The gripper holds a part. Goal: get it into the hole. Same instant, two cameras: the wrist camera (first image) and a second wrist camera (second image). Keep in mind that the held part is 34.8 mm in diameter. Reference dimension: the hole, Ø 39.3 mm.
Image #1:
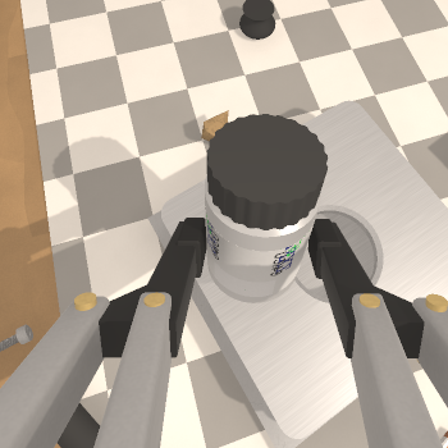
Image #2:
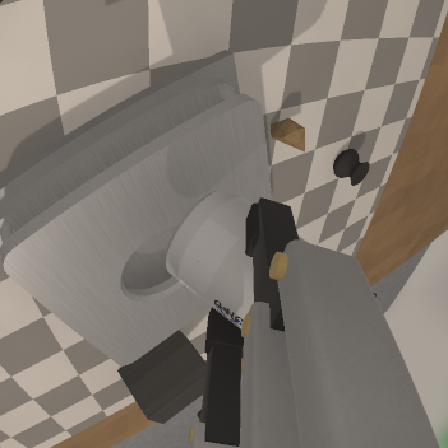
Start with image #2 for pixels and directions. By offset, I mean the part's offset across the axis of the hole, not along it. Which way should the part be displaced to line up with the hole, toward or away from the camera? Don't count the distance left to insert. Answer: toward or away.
away

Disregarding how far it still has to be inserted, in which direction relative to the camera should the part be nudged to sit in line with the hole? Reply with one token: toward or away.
away

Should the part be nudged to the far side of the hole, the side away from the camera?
Yes

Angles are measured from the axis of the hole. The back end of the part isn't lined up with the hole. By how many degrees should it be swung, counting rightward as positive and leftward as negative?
-12°

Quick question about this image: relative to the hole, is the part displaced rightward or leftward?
It's displaced rightward.

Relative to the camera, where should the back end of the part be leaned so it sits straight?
Toward the camera
